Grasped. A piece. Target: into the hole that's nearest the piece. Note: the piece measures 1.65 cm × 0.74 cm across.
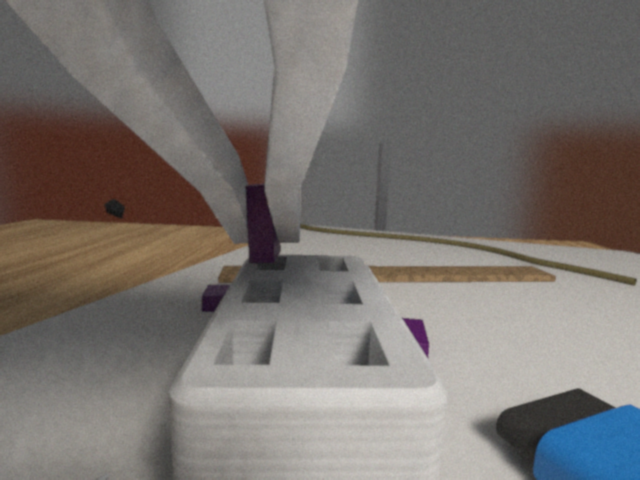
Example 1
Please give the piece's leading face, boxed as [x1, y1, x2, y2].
[249, 251, 281, 263]

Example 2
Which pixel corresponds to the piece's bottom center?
(266, 257)

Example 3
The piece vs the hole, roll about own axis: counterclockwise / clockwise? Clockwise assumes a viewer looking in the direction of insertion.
clockwise

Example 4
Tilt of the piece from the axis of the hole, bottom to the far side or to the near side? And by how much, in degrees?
near side, 1°

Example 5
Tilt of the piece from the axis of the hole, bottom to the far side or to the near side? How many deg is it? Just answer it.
near side, 1°

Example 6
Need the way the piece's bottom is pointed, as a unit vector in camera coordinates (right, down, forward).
[0.02, 0.99, 0.17]

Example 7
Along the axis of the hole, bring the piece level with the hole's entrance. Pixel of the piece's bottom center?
(266, 264)

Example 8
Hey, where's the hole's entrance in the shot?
(272, 262)

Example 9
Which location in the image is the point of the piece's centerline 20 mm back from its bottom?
(263, 192)

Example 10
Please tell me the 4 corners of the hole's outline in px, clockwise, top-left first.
(261, 256), (287, 256), (284, 270), (255, 269)

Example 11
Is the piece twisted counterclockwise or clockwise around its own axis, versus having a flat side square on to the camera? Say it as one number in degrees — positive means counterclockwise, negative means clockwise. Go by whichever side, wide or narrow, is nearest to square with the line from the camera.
-9

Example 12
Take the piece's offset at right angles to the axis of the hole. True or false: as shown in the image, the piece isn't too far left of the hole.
False

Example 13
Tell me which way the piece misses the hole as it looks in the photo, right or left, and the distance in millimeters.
Left, 2 millimeters

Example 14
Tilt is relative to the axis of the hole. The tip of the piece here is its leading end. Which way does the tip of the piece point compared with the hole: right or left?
Right

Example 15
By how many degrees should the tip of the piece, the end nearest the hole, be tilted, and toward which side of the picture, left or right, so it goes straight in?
3° to the left
